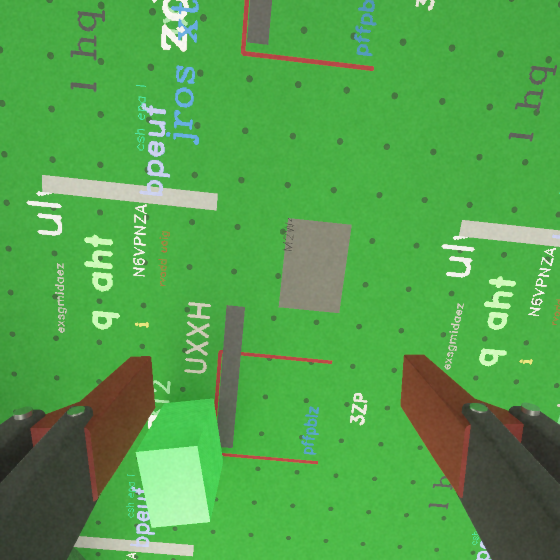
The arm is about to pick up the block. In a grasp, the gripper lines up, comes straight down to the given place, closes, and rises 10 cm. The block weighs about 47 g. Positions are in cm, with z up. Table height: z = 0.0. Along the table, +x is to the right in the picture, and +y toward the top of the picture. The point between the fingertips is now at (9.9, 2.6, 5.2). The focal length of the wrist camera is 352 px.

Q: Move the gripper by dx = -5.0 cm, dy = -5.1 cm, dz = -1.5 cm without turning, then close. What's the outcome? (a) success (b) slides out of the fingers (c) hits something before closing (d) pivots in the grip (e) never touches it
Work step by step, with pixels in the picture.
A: Open fingertips: (69, 464) and (283, 462)
Their height above the table: 3.7 cm
Way in: clear.
The fingers overlap it by 0.6 cm from their tips.
Width at the pads: 2.9 cm
Once gripped, the pads press on it head-on.
Weight: about 47 g
Center of mass: (185, 457), 0.9 cm horizontally from the middle of where it's gripped
The pads can hold that.
Answer: a
